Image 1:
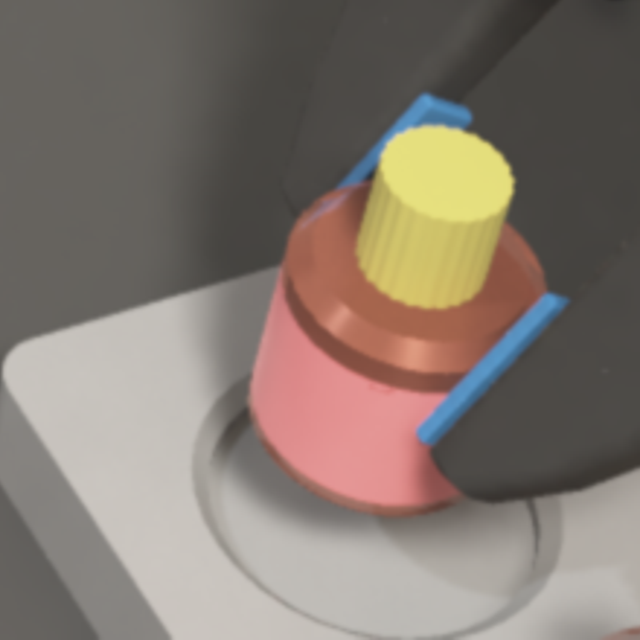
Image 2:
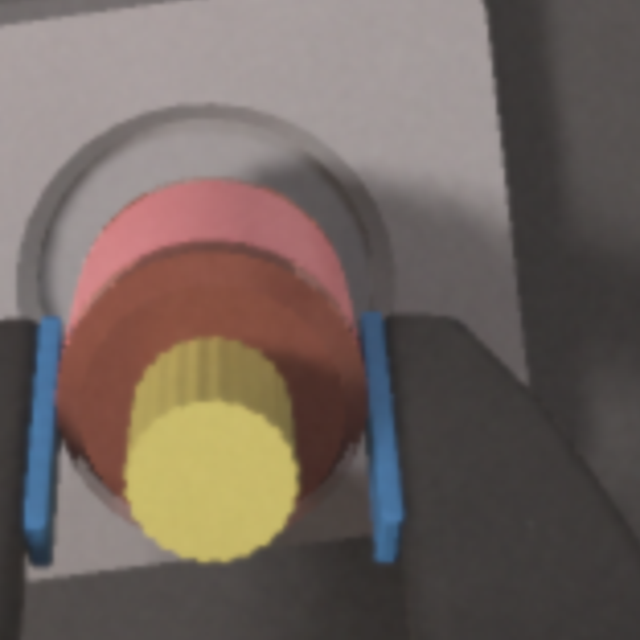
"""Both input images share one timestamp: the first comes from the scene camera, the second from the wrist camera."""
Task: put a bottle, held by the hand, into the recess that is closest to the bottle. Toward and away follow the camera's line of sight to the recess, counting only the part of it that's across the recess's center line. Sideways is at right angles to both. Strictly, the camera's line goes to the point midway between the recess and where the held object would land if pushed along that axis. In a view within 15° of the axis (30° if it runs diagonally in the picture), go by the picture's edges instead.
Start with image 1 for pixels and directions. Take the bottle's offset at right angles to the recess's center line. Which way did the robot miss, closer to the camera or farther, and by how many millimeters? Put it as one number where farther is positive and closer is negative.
-1.0 mm
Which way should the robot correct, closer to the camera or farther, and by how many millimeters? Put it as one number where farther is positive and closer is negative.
+1.0 mm
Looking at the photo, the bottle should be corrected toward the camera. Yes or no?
No
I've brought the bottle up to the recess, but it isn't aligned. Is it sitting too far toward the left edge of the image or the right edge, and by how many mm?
The left edge, 2.3 mm
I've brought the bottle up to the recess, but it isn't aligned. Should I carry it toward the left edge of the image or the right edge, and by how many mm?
The right edge, 2.3 mm
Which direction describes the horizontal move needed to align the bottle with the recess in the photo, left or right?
Right
